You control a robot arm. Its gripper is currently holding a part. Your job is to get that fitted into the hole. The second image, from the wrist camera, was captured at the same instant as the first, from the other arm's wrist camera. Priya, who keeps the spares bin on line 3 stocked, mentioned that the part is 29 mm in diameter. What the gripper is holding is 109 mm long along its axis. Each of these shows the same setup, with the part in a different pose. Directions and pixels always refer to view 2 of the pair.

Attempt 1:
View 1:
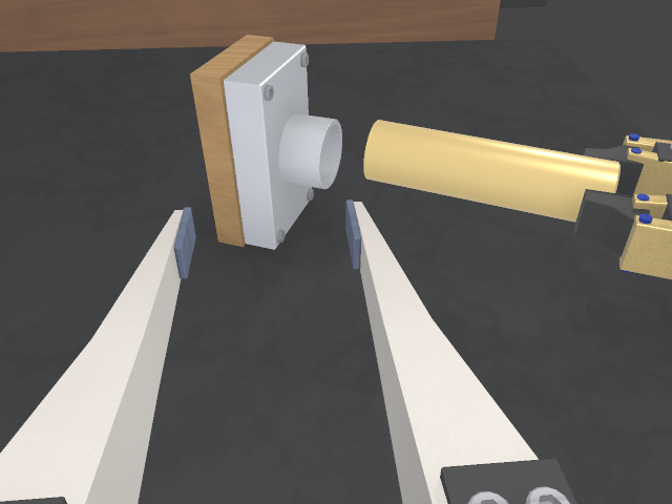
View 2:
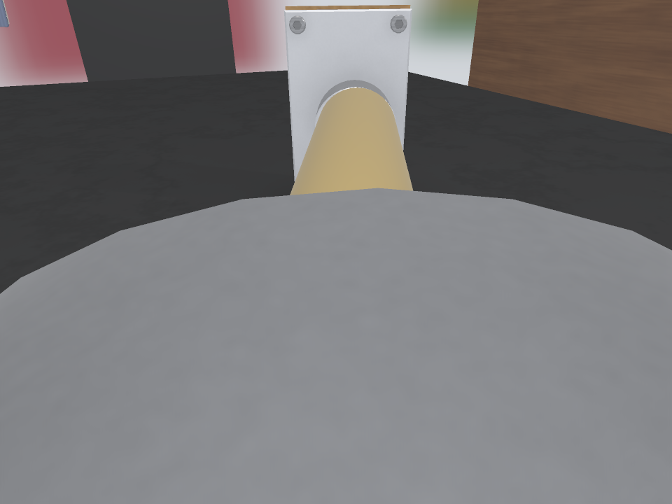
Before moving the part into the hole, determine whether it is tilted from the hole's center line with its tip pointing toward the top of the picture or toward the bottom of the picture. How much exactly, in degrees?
0.9° up

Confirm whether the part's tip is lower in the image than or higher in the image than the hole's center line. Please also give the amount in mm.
6.5 mm higher

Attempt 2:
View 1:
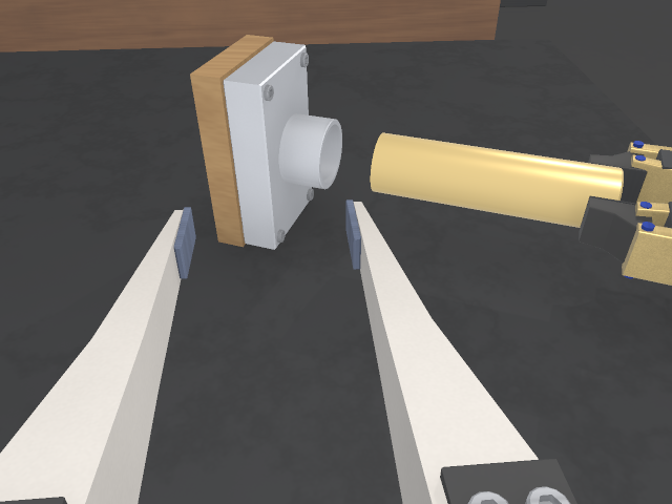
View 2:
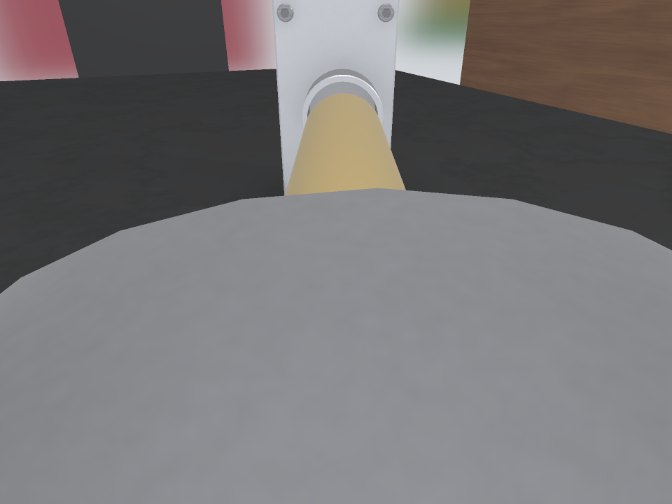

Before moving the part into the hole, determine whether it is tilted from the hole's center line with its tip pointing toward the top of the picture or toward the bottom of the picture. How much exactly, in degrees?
0.0°

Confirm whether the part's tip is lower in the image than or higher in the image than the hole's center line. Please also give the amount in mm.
0.0 mm

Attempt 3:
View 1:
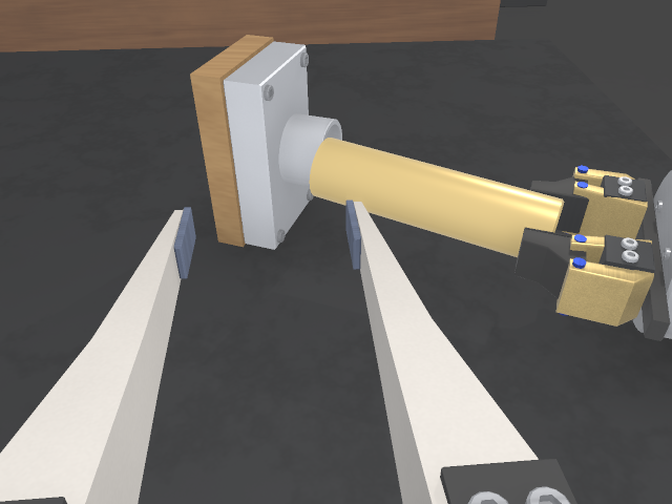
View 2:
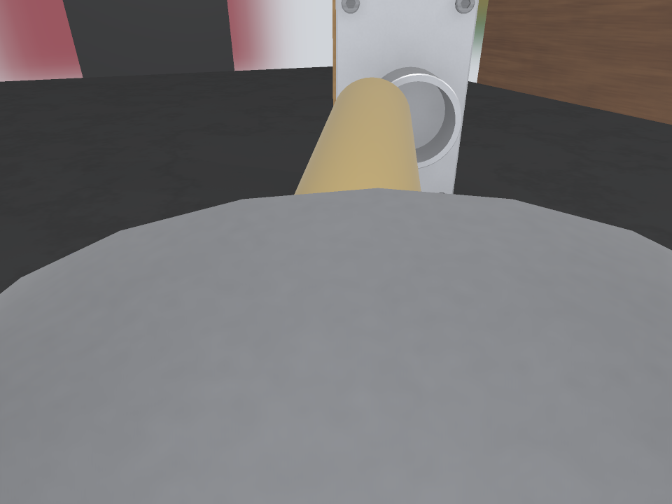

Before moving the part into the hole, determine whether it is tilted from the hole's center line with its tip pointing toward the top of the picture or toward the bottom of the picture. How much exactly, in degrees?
3.3° up

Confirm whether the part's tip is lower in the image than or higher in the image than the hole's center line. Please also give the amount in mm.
2.3 mm higher

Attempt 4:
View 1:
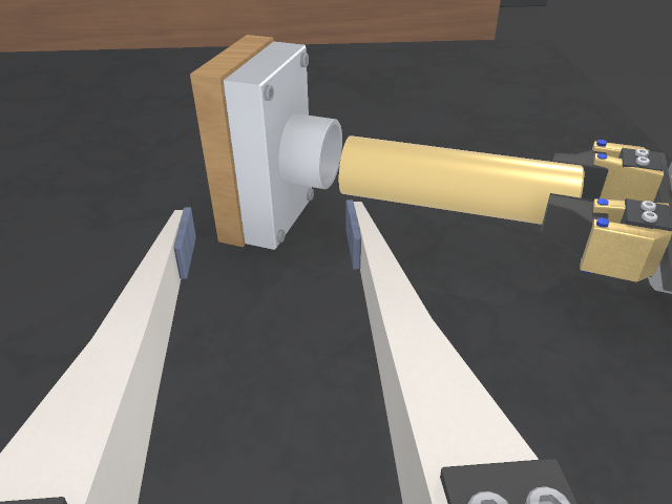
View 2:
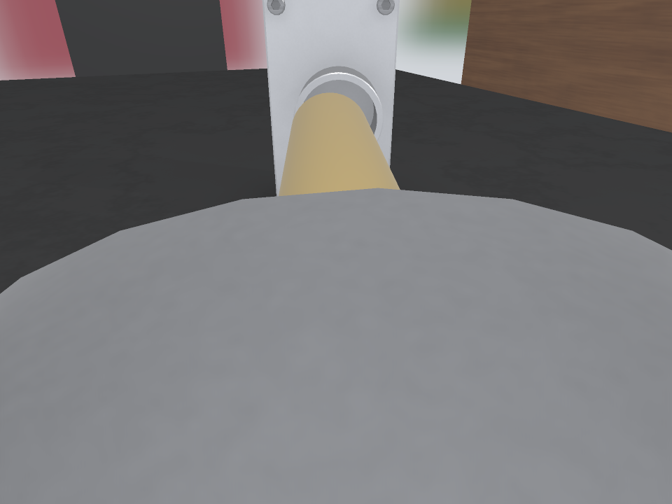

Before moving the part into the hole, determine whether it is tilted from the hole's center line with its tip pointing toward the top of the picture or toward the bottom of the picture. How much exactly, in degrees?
0.2° up

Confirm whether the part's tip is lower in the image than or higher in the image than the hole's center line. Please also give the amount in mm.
2.5 mm lower

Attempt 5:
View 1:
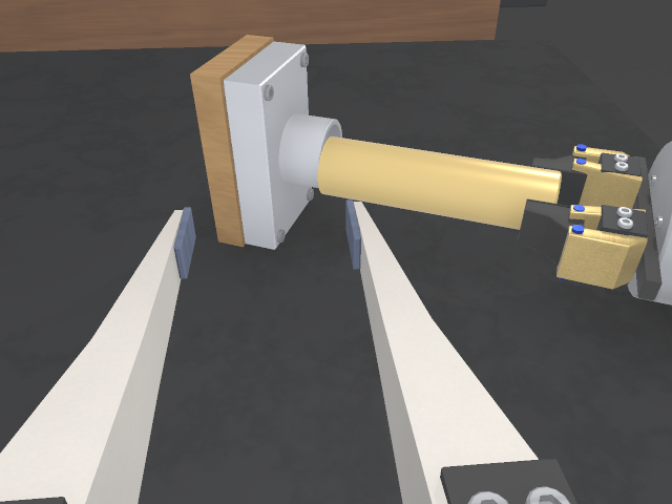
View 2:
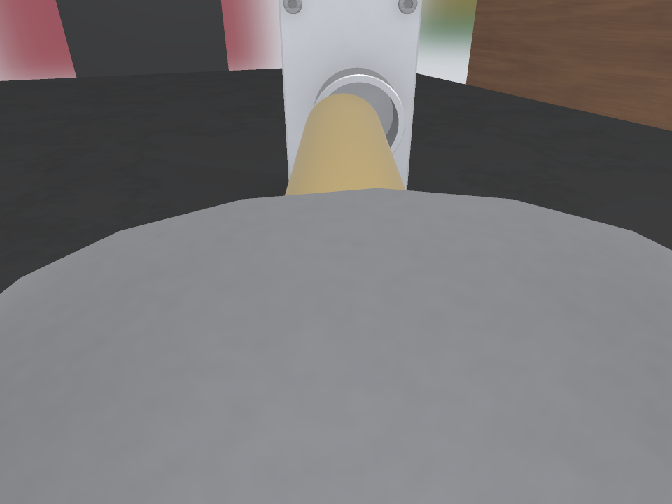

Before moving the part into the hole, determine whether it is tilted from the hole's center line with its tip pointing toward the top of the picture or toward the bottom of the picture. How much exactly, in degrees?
0.0°

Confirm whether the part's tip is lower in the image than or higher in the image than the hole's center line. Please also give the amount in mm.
3.1 mm lower
